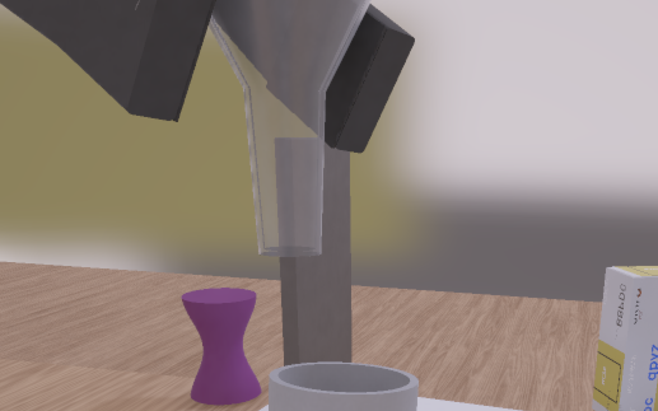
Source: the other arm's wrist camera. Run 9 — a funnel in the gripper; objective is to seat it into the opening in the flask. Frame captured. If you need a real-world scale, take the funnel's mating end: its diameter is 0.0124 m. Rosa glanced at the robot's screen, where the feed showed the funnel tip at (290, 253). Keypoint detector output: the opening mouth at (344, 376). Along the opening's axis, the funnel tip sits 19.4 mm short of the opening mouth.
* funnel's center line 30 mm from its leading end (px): (283, 52)
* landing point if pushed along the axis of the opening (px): (287, 370)

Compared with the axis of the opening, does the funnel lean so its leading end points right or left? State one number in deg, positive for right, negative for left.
+3

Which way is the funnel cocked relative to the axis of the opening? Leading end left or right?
right

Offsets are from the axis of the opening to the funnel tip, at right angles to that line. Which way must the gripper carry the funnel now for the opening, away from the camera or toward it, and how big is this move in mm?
Toward the camera, 3 mm.

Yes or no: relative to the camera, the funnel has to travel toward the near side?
Yes

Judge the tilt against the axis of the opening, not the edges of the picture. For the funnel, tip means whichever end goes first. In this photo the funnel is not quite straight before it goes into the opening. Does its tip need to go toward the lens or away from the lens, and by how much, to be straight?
Toward the lens, 3°

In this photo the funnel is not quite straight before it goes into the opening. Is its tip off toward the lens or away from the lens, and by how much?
Away from the lens, 3°
